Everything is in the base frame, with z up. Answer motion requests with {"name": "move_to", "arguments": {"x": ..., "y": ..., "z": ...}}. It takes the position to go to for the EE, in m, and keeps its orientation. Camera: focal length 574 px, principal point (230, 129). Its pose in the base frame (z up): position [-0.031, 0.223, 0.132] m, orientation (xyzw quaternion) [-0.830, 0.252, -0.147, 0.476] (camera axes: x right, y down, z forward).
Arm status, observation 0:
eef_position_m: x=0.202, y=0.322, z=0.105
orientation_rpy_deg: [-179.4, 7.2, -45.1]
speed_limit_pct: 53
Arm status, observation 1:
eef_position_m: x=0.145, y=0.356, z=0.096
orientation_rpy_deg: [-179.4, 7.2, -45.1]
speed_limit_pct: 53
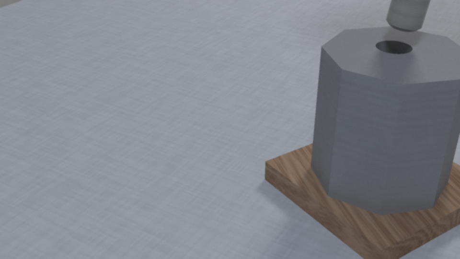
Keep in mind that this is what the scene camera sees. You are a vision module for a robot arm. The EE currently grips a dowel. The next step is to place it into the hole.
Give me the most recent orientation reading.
[-179.4, 7.2, -45.1]

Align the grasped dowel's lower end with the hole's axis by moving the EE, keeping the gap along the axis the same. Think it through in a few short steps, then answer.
Now at x=0.145, y=0.356, z=0.096
Move by x=-0.003, y=0.000, z=0.000
x: 0.145 - 0.003 = 0.142
y: 0.356 + 0.000 = 0.356
z: 0.096 + 0.000 = 0.096
Answer: {"name": "move_to", "arguments": {"x": 0.142, "y": 0.356, "z": 0.096}}

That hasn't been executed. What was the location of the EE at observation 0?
x=0.202, y=0.322, z=0.105
